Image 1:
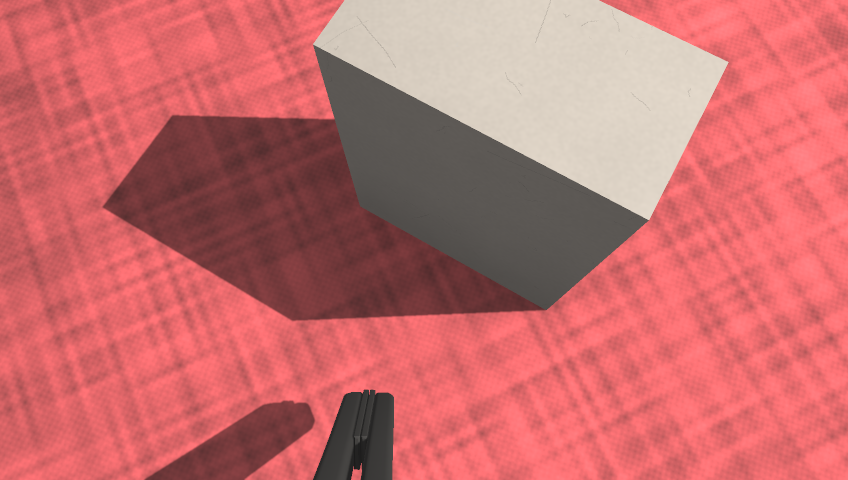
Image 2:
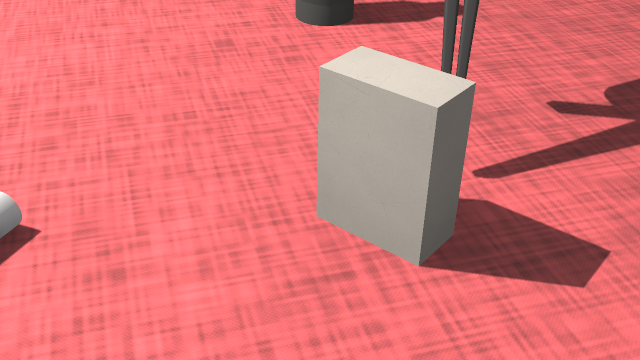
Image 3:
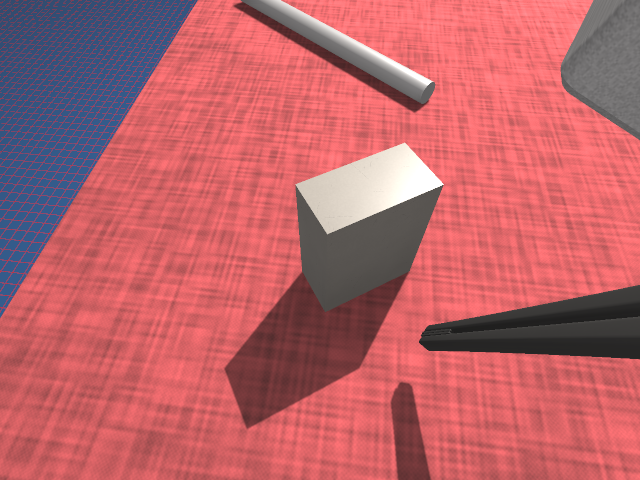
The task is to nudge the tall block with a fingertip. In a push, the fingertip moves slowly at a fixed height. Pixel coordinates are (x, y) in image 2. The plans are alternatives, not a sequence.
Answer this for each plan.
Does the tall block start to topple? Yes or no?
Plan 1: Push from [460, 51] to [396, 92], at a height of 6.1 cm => Yes
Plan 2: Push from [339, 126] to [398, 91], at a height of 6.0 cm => Yes
